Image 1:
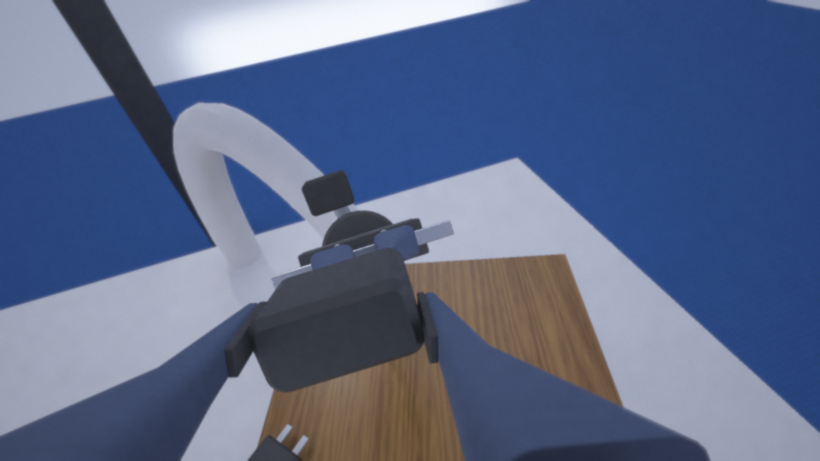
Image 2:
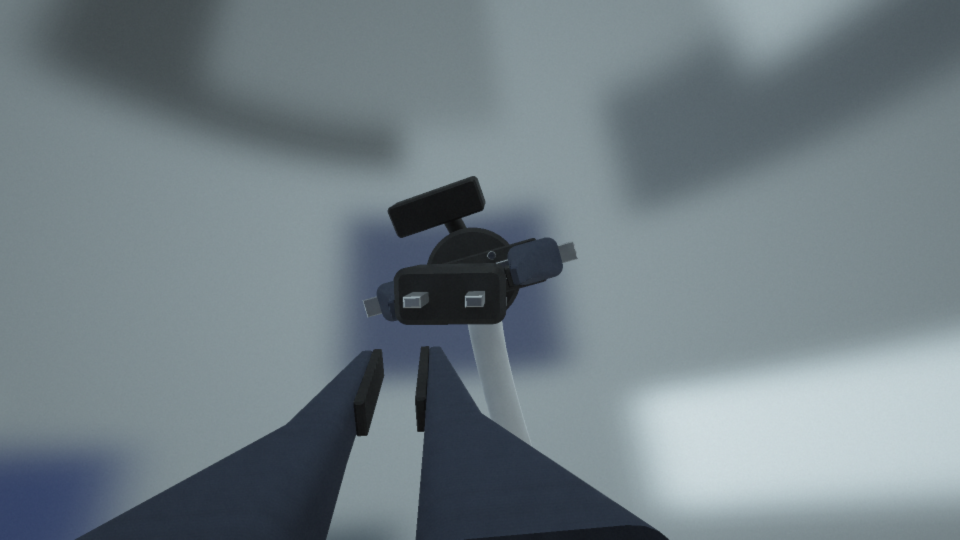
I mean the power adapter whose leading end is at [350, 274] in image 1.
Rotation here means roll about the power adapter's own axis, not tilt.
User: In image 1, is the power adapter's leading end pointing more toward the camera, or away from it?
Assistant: Away
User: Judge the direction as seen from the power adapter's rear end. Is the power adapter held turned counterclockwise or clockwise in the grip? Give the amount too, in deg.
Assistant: Counterclockwise, 15°
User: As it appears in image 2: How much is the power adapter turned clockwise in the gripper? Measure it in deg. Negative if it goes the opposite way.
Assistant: 15
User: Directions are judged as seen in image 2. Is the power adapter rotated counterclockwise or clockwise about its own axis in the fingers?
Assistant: Clockwise
